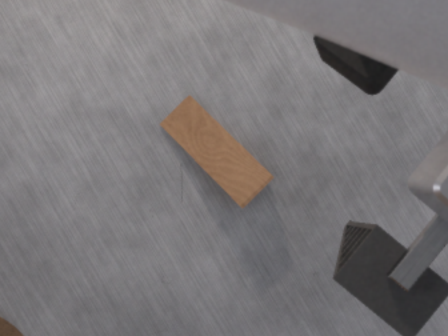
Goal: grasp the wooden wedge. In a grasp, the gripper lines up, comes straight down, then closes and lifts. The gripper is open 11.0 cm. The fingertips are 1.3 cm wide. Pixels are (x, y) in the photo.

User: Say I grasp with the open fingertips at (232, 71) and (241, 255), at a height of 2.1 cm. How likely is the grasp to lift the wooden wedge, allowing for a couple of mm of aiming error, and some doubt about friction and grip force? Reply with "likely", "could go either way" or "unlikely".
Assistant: could go either way
